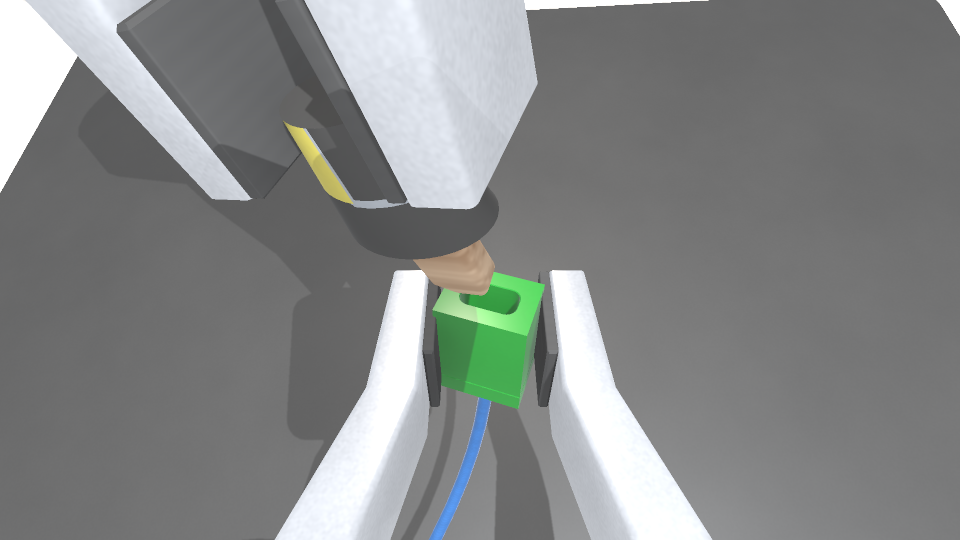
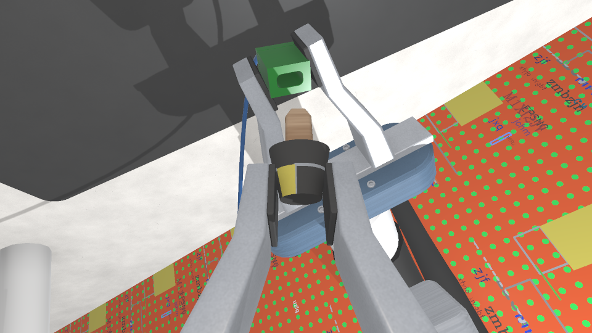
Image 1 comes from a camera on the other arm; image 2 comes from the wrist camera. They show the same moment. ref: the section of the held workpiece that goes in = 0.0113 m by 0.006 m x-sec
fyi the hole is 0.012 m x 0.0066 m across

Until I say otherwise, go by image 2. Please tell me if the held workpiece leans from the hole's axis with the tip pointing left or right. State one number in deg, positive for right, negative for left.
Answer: +14

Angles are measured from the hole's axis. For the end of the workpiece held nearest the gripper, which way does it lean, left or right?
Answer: left

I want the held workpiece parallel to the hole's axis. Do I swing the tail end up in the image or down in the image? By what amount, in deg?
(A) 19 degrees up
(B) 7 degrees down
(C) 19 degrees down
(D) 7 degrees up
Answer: A

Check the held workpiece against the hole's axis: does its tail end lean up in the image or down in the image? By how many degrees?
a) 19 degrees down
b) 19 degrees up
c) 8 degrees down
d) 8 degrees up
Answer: a

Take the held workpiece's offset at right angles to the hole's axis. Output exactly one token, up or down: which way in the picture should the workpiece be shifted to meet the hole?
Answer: up

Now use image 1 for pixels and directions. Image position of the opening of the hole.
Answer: (490, 297)

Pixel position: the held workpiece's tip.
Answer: (471, 284)

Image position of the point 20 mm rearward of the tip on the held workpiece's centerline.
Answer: (423, 218)

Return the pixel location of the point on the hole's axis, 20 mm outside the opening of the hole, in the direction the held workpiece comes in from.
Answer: (492, 221)

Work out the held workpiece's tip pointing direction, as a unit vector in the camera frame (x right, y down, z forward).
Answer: [0.34, 0.50, 0.79]

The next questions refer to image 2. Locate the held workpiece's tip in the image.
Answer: (297, 111)

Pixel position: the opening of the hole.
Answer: (290, 79)

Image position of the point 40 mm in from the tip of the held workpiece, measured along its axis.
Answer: (300, 192)

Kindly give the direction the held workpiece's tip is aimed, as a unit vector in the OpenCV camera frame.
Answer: [-0.02, -0.84, 0.54]

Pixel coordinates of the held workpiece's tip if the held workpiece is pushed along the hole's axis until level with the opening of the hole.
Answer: (290, 98)

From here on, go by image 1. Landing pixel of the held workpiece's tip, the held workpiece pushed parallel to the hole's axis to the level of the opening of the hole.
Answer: (471, 329)

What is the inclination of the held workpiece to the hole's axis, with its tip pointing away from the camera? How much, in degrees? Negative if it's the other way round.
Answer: +12

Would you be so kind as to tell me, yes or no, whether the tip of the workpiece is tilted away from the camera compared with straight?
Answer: Yes
